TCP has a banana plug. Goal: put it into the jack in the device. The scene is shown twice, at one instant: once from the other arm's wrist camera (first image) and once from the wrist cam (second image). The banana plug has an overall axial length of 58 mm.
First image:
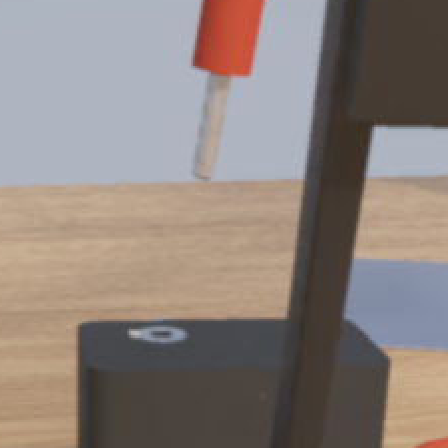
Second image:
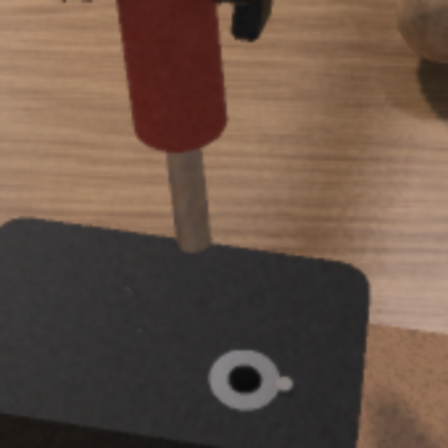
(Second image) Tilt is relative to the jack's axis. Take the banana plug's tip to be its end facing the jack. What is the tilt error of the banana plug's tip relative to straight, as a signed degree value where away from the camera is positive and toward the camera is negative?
-6°
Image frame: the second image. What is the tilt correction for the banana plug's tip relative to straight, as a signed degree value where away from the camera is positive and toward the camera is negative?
+6°
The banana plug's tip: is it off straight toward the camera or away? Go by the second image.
Toward, by 6°.
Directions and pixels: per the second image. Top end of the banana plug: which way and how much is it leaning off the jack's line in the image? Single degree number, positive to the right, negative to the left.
-7°
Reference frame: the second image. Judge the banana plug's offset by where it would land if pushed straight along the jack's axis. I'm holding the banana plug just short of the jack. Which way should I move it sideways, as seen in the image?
Right.
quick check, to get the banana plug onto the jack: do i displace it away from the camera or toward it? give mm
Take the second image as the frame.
away from the camera, 1.5 mm
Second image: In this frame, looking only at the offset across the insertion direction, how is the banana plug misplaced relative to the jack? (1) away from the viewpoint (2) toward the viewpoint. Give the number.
2
